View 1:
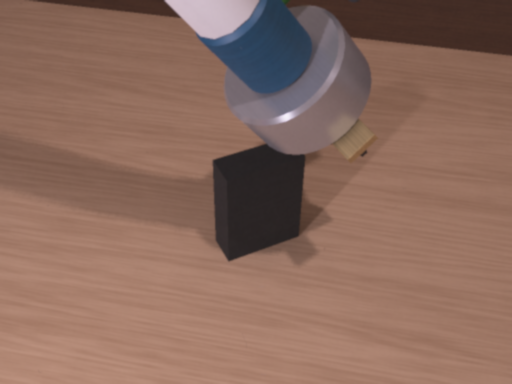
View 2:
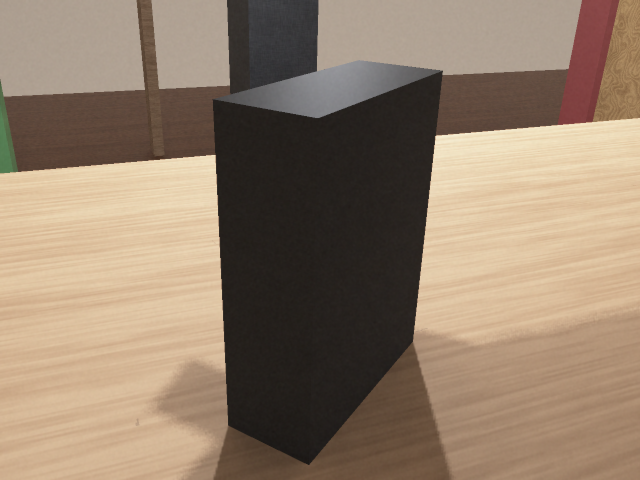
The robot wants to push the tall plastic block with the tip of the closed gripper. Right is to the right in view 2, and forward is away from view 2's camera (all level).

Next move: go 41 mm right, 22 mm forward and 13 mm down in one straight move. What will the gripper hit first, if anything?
Nothing
